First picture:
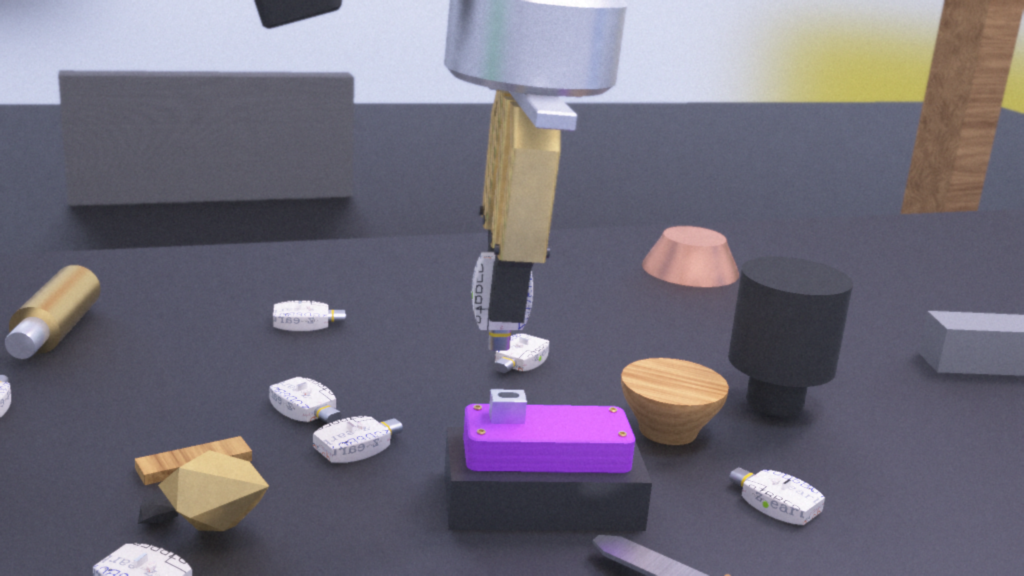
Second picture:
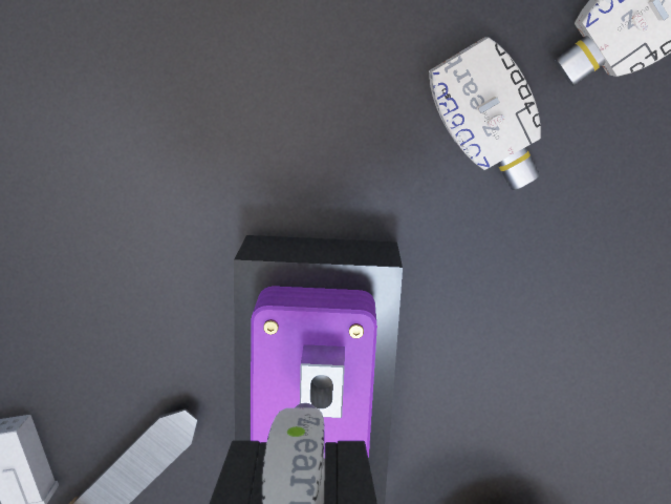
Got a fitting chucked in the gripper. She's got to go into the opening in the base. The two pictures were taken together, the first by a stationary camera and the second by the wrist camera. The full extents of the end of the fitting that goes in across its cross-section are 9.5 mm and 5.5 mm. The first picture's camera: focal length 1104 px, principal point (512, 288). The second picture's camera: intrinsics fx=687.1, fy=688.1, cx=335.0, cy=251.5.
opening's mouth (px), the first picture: (508, 395)
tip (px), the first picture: (499, 348)
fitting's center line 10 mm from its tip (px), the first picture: (500, 327)
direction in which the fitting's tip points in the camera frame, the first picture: [-0.05, 0.93, 0.36]
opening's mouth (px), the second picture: (321, 392)
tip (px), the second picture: (305, 421)
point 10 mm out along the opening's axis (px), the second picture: (319, 412)
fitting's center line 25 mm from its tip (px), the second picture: (296, 492)
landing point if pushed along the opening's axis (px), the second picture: (311, 370)
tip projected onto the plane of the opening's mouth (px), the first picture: (495, 397)
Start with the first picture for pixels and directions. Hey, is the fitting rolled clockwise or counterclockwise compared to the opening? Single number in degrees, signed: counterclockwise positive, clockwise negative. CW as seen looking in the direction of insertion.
2.3
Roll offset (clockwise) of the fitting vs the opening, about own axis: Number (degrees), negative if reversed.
-2.3
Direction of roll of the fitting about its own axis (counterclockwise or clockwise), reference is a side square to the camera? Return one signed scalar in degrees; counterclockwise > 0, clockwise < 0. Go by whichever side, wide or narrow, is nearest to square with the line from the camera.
8.4
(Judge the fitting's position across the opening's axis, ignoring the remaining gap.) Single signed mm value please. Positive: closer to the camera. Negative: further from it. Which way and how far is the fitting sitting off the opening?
3
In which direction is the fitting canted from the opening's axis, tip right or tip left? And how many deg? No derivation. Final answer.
right, 1.1 degrees
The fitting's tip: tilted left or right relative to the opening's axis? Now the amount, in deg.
right, 1.1 degrees
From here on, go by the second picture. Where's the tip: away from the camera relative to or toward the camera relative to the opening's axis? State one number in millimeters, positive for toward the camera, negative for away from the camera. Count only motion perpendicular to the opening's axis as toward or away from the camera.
6
